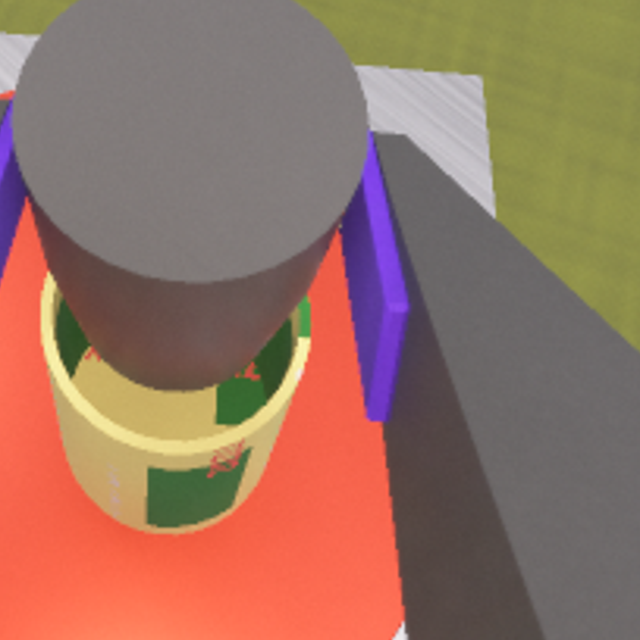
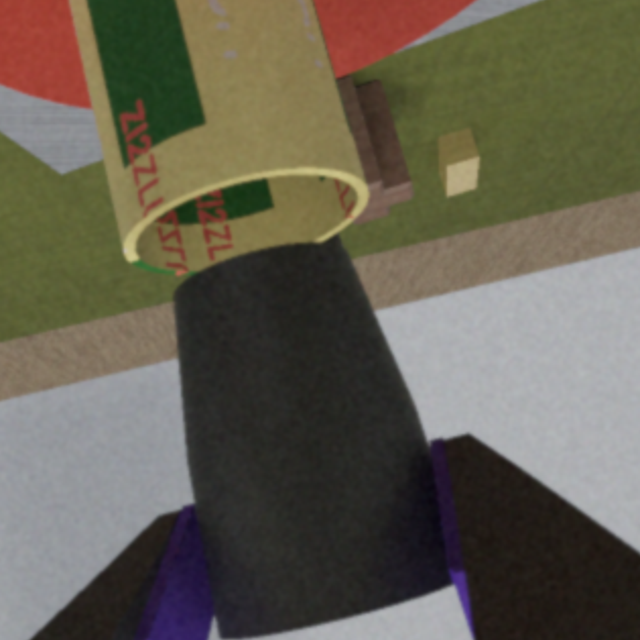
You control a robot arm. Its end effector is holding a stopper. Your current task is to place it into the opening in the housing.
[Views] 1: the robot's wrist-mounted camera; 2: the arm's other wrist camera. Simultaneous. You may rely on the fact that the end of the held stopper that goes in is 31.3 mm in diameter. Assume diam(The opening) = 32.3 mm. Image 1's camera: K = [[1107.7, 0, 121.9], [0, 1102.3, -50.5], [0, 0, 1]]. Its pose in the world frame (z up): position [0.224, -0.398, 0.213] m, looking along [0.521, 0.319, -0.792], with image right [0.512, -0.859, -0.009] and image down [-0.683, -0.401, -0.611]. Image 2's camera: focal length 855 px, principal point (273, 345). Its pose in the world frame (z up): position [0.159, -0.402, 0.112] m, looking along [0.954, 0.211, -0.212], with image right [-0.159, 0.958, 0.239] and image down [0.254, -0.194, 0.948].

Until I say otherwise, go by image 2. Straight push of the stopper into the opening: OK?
Yes. It's lined up and straight, so guide it straight in.
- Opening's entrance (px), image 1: (175, 310)
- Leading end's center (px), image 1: (175, 289)
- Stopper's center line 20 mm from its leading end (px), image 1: (180, 221)
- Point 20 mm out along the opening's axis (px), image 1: (180, 249)
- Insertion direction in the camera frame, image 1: [0.01, 0.61, 0.79]
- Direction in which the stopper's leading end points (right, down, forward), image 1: [0.01, 0.62, 0.79]
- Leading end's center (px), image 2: (261, 278)
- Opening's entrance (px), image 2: (247, 227)
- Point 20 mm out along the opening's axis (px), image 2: (281, 362)
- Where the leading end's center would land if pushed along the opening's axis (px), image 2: (248, 227)
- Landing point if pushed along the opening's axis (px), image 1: (174, 310)
